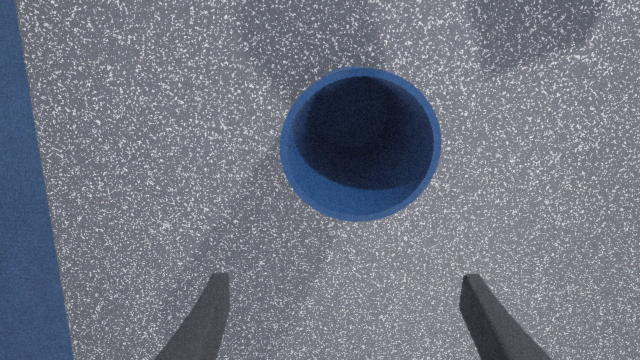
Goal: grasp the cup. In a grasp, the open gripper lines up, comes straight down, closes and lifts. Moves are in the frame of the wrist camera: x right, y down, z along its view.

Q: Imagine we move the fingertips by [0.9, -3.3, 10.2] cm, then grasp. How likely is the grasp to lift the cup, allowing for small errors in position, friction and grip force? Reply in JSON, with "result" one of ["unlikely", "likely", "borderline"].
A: {"result": "unlikely"}

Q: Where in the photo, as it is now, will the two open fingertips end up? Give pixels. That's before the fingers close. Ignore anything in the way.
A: [281, 188] and [422, 189]
